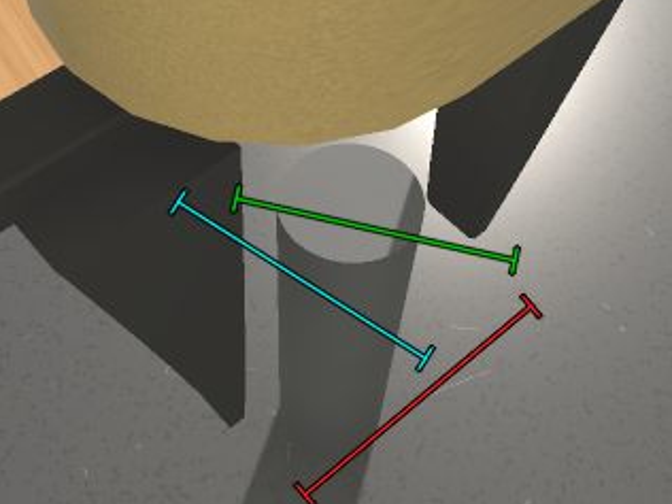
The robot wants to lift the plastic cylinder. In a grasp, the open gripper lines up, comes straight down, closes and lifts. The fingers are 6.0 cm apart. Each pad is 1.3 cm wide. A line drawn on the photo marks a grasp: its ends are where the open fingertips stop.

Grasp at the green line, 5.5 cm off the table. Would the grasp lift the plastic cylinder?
No.
